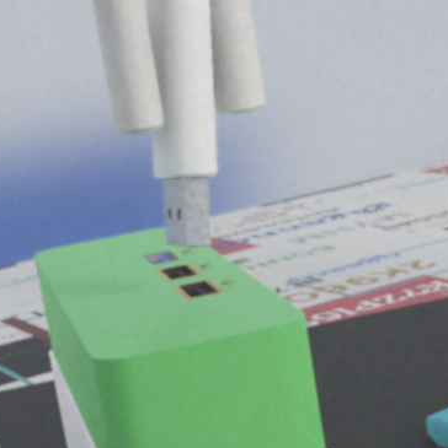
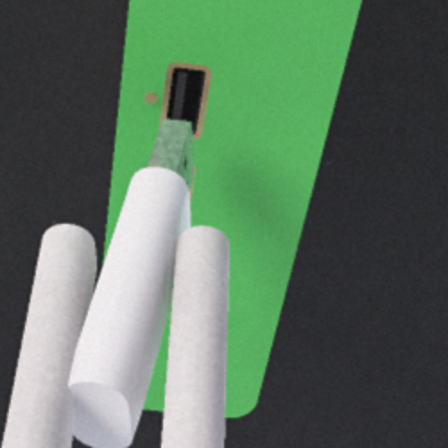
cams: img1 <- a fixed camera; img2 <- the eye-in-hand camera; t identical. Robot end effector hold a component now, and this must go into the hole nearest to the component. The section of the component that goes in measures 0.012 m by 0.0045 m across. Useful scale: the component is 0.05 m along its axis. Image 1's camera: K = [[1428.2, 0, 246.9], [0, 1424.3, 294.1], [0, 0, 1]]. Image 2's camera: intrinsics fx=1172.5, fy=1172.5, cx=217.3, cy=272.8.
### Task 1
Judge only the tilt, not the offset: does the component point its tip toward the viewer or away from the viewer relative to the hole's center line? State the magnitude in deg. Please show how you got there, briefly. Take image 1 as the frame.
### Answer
If it were straight, the component would be seen about 80° from end-on
It's seen about 87° from end-on
Its rear end leans 87 - 80 = 7° away from the viewer, so its tip points toward the viewer
Answer: 7° toward

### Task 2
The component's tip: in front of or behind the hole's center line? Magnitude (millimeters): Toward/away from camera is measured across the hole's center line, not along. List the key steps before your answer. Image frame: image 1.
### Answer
Image 1: tip at [188, 245], hole at [198, 289]
Image 2: tip at [178, 148], hole at [184, 101]
Let g be the gap along the axis, d the offset away from image 1's camera, and s the offset to the right in image 1
s ≈ -0.4 mm
In image 1 it looks 7.8 mm out along the axis: 0.98 g + 0.2 d = 7.8
In image 2 it looks 7.2 mm out along the axis: 0.59 g + 0.79 d - 0.17 s = 7.2
Solving: g = 7.2 mm, d = 3.6 mm
Answer: 3.6 mm behind

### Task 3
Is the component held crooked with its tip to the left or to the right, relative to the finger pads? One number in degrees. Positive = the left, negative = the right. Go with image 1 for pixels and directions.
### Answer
9

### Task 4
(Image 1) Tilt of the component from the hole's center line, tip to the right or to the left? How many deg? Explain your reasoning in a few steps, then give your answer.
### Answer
Tip at [188, 245]
30 mm back along its center line: [180, 73]
If it were straight, that would be at [158, 75]
The difference has a component of 21.7 px to the right
At about 5.81 px/mm, that's 21.7 / 5.81 = 3.7 mm
Its rear end leans asin(3.7 / 30) = 7° that way, so its tip points to the left
Answer: 7° left

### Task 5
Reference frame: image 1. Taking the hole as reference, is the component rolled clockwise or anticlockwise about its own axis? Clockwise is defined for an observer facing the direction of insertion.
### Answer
anticlockwise
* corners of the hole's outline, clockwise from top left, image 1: [177, 286], [205, 280], [219, 292], [190, 298]
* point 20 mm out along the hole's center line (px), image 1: [178, 176]
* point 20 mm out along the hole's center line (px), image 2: [178, 185]
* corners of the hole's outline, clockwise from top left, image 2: [173, 66], [206, 70], [195, 135], [164, 131]
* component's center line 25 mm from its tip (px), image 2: [142, 269]
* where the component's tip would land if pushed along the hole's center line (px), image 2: [181, 119]
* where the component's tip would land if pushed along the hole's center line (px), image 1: [195, 285]

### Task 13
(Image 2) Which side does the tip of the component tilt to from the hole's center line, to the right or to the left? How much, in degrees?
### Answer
8° right

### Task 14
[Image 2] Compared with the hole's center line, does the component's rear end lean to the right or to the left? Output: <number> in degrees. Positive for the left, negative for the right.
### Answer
8

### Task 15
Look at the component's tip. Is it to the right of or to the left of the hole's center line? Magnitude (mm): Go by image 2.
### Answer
0.3 mm left
